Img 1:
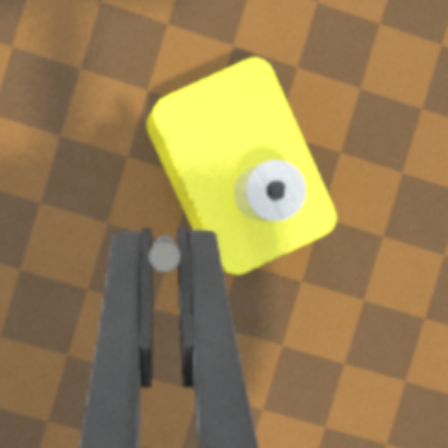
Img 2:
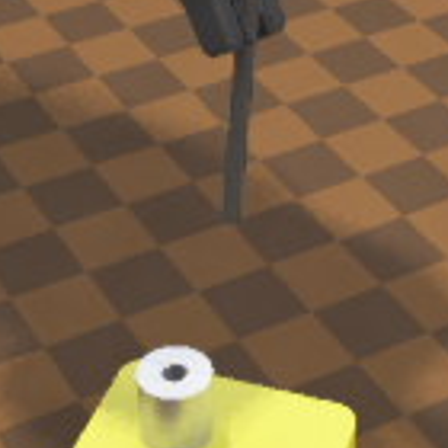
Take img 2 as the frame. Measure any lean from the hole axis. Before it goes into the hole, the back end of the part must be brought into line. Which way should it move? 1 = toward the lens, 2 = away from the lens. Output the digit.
1
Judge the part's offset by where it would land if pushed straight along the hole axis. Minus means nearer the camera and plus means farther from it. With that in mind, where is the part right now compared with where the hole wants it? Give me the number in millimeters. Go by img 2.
+30.6 mm
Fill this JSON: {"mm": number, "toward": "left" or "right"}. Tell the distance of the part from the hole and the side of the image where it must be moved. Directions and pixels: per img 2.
{"mm": 12.3, "toward": "left"}
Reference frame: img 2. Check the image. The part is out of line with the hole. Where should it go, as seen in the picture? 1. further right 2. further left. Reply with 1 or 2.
2
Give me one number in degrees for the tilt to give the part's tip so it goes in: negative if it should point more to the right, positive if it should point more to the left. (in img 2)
-5°
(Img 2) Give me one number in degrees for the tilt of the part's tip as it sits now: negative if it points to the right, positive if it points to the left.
+5°
